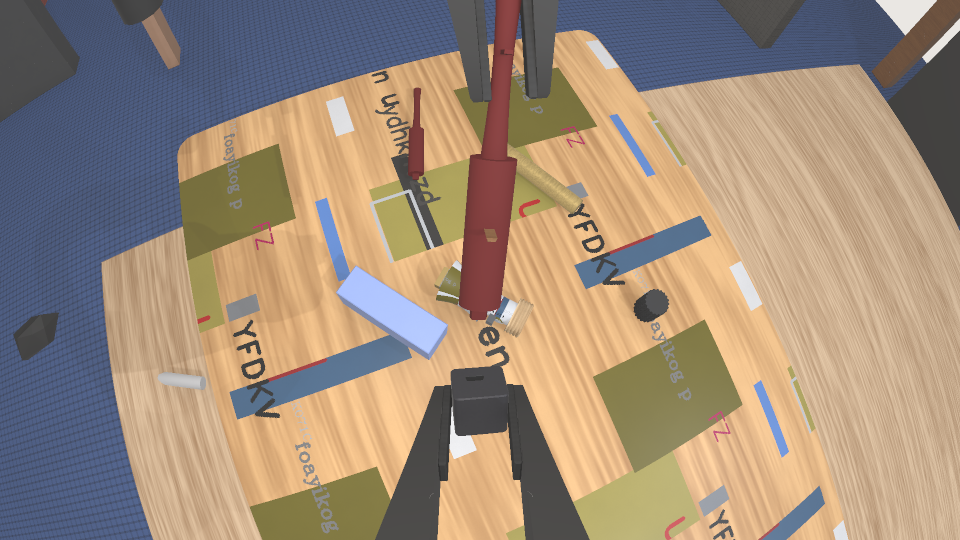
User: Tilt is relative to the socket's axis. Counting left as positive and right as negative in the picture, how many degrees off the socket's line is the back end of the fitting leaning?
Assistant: -5.1°
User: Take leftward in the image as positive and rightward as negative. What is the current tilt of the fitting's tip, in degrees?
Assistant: 5.1°
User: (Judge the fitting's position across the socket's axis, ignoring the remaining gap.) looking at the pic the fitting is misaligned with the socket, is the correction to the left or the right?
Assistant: to the left
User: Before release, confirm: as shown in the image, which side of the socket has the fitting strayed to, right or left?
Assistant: Right
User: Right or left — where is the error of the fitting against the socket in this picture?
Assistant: Right
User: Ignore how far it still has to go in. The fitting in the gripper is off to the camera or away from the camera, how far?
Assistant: Away from the camera, 4 mm.
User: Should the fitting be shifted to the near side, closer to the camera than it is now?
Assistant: Yes
